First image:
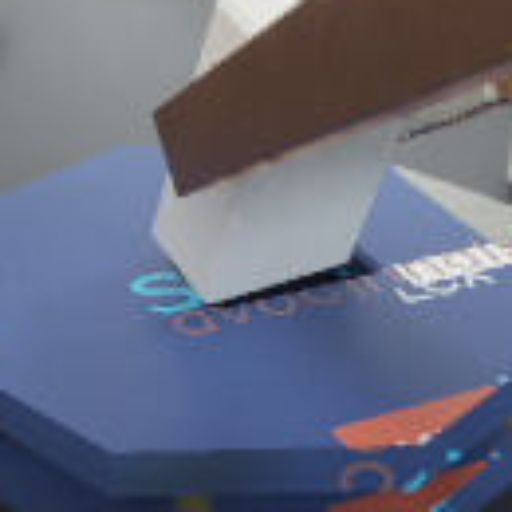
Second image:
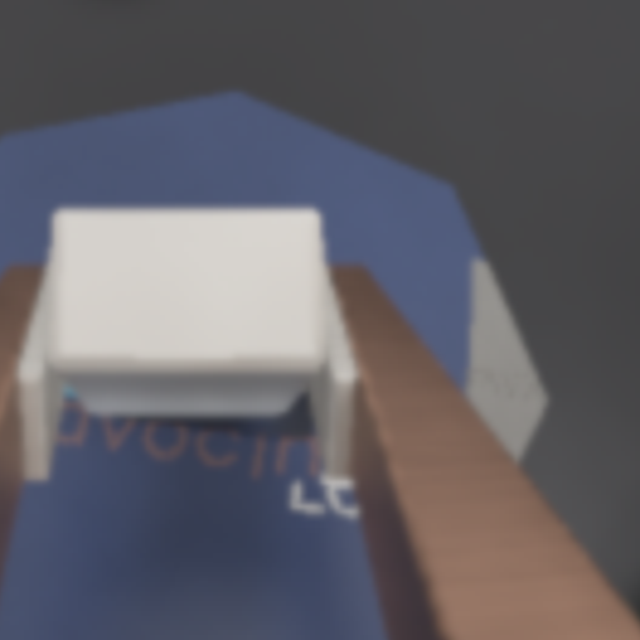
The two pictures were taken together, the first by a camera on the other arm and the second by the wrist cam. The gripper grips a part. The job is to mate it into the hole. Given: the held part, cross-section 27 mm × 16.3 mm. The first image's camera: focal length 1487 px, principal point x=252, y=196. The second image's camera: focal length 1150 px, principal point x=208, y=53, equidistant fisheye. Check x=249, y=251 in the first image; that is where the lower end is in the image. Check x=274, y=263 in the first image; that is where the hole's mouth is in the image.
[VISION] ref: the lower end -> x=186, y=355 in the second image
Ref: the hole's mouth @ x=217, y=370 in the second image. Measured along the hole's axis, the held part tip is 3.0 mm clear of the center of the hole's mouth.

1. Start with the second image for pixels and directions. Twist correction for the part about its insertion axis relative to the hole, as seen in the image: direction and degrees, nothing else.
clockwise 10°
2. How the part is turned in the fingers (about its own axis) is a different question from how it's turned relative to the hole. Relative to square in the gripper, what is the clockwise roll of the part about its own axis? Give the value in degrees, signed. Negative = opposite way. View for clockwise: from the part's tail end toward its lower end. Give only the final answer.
0
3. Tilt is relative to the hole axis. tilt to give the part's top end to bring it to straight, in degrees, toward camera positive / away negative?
-20°
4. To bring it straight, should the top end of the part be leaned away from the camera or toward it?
Lean it 20 degrees away from the camera.
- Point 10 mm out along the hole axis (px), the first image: x=276, y=204
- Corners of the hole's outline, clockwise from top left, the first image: x=171, y=257, x=326, y=224, x=378, y=269, x=216, y=306
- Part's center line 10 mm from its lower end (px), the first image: x=266, y=202
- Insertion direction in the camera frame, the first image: [-0.02, 0.90, 0.44]
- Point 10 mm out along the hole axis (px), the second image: x=216, y=334
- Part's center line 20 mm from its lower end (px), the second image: x=186, y=330
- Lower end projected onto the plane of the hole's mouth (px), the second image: x=187, y=365
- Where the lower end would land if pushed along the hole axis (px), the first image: x=249, y=268
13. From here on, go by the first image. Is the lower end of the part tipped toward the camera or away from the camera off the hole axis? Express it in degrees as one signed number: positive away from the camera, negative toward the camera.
15
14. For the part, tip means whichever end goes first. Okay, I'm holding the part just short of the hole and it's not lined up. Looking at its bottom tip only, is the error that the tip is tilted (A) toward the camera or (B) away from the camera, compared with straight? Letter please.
B
